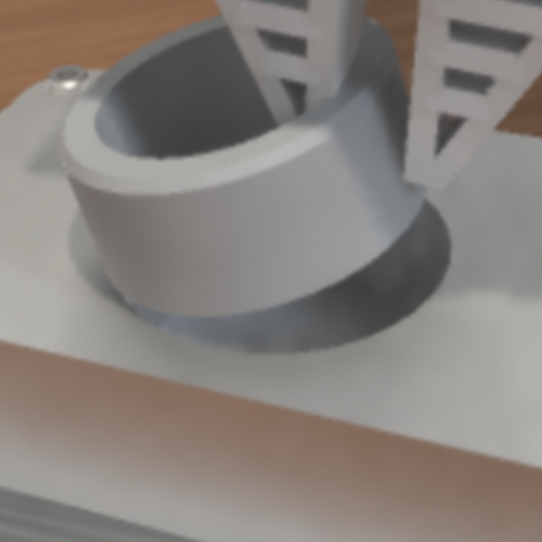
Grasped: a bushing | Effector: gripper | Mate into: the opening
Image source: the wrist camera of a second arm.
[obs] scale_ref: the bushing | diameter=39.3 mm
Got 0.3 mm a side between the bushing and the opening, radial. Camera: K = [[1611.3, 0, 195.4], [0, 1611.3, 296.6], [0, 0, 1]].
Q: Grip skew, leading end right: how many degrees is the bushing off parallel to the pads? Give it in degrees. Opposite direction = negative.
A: 20

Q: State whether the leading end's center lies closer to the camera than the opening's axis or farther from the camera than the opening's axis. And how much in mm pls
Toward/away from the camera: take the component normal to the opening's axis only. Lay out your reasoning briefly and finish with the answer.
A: Leading end at [263, 211], opening at [281, 248]
Gap along the axis ≈ 5.0 mm
Pushed straight in, it lands at [265, 246]
Its miss has a component of 3.0 px farther from the camera
Scale that way ≈ 4.86 px/mm
Offset = 3.0 / 4.86 = 0.6 mm
Final answer: Farther, 0.6 mm

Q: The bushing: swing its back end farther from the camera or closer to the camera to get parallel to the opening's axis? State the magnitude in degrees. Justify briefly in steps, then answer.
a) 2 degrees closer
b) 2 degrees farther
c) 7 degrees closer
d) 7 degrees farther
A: Leading end at [263, 211]
10 mm back along its center line: [238, 139]
If it were straight, that would be at [258, 138]
The difference has a component of 1.9 px farther from the camera
At about 4.6 px/mm, that's 1.9 / 4.6 = 0.4 mm
Its back end leans asin(0.4 / 10) = 2° that way, so its leading end points closer to the camera
Final answer: a

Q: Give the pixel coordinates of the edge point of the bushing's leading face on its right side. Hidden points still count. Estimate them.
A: [427, 168]

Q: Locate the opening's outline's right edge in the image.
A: [450, 236]

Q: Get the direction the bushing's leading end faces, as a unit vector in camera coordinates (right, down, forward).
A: [0.30, 0.79, 0.54]
